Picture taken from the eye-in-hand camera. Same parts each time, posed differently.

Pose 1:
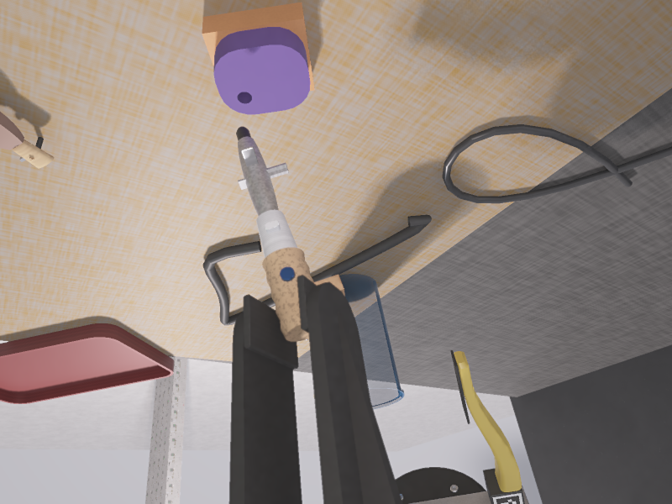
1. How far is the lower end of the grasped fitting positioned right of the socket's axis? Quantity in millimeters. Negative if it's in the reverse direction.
-1.2

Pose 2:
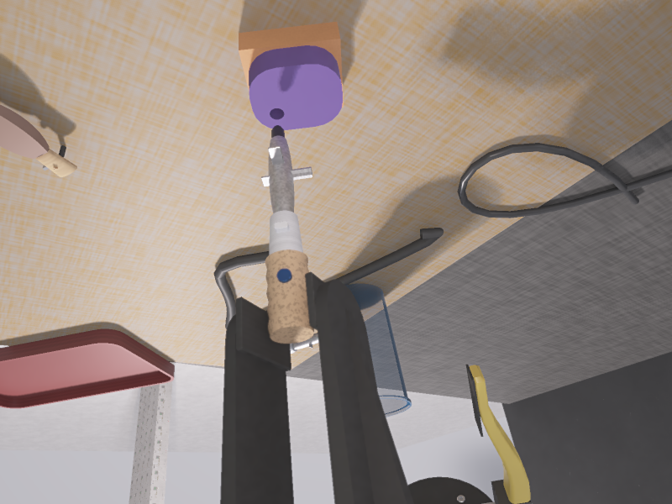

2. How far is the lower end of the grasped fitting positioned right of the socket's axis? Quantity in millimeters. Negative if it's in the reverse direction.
-0.1

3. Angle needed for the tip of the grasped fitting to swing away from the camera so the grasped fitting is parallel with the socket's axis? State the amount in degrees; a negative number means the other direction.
0

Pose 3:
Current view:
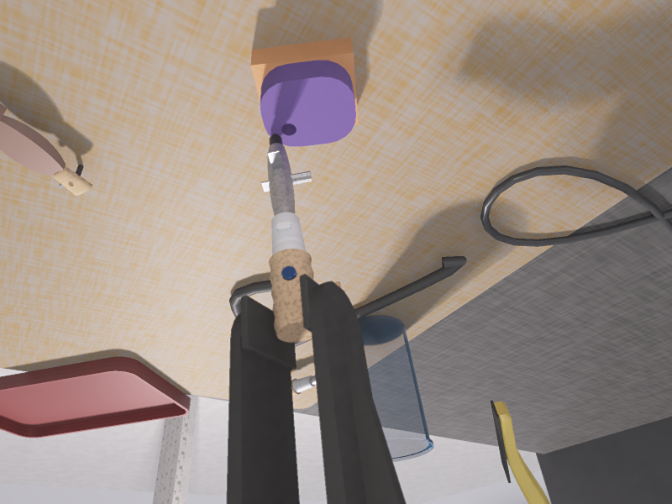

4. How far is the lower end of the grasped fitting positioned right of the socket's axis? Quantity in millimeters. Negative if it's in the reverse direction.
-5.0

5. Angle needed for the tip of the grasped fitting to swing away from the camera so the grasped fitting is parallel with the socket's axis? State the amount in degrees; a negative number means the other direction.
1

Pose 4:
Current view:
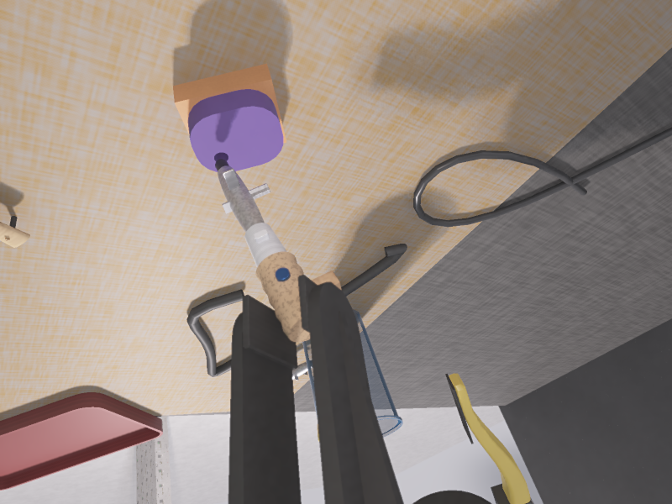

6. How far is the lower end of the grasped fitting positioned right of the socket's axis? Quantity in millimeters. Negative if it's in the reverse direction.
-0.7

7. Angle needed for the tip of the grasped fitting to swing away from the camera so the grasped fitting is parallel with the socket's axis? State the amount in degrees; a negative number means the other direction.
-6

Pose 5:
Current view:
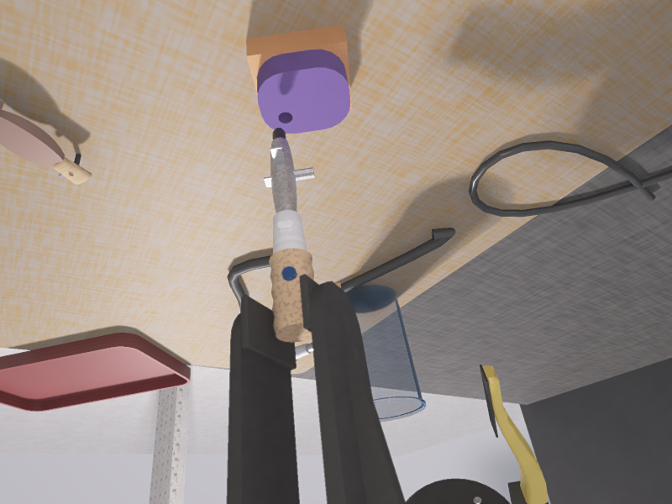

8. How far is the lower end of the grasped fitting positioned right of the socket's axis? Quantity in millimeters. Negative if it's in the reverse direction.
-2.8

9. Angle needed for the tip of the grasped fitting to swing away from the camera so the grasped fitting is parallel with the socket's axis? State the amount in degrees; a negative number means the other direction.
-1

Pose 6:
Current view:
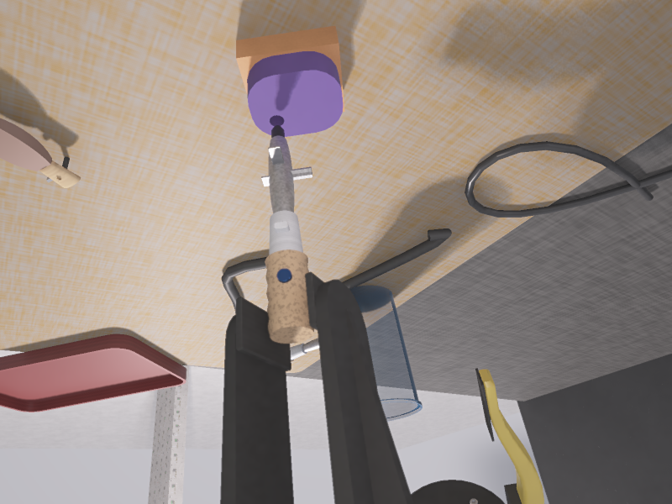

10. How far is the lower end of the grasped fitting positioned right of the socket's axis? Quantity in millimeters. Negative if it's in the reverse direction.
0.1

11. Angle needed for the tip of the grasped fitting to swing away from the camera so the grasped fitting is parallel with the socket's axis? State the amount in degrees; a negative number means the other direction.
0

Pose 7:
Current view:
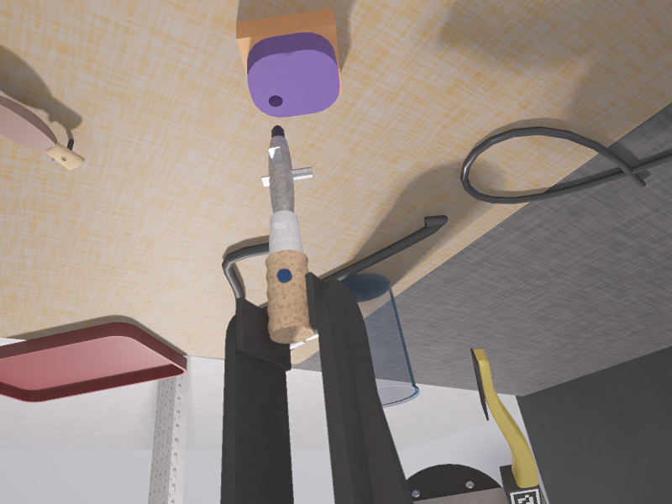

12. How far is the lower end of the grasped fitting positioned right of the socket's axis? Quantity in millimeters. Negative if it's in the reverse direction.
0.0

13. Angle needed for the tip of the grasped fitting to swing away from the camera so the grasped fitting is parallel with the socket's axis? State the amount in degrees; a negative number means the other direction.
0

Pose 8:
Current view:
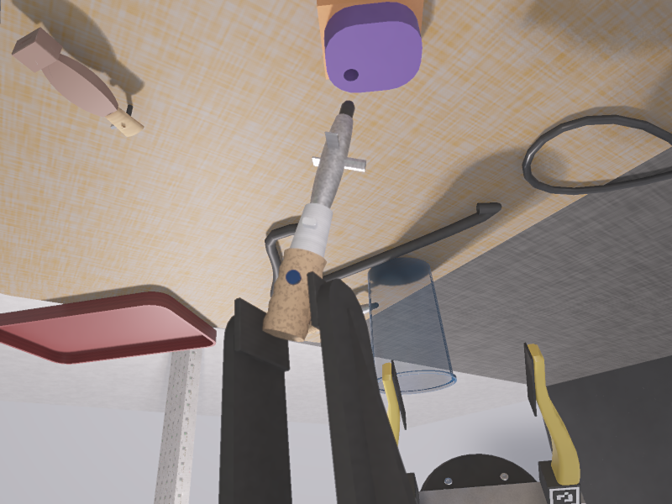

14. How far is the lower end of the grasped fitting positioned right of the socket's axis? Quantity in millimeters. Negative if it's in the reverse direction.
-1.6

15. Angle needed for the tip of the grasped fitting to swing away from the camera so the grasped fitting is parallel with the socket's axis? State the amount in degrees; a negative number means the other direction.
7
